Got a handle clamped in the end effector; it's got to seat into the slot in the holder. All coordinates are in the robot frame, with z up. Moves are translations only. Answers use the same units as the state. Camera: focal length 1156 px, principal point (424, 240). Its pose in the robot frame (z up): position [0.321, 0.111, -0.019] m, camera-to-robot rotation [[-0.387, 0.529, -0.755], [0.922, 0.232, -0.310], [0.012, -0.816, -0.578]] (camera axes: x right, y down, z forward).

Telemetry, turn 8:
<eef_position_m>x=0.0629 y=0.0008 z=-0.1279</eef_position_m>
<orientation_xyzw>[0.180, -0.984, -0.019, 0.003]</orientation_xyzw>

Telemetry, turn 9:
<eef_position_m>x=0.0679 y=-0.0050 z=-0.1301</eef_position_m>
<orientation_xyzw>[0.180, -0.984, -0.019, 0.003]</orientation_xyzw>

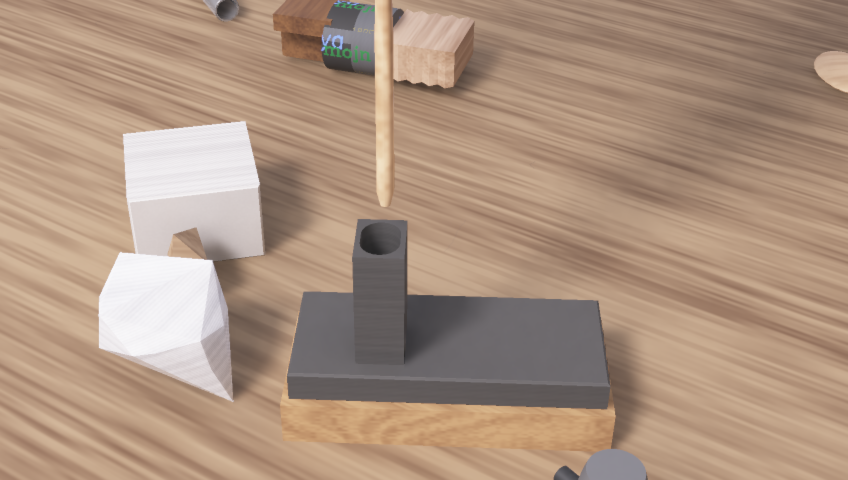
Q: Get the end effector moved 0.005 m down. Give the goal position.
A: x=0.0679 y=-0.0050 z=-0.1351

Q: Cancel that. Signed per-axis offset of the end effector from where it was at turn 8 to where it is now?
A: x=0.0050 y=-0.0058 z=-0.0022

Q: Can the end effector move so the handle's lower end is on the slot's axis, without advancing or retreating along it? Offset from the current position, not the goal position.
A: x=0.0049 y=0.0005 z=0.0000
